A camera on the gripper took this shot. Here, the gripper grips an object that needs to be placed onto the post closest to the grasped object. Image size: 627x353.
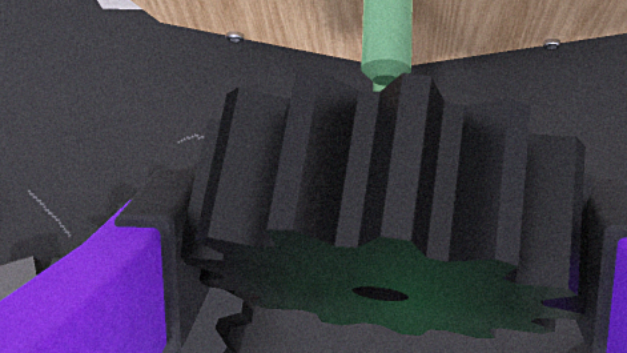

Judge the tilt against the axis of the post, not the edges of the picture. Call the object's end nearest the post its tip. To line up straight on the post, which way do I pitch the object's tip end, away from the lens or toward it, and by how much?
Toward the lens, 3°
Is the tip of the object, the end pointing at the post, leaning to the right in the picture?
Yes
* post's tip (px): (386, 80)
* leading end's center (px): (398, 159)
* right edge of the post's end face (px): (399, 80)
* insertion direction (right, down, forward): [0.02, -0.95, 0.32]
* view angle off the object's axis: 69°
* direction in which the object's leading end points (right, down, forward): [0.12, -0.92, 0.36]
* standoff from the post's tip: 12.4 mm
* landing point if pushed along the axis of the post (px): (400, 80)
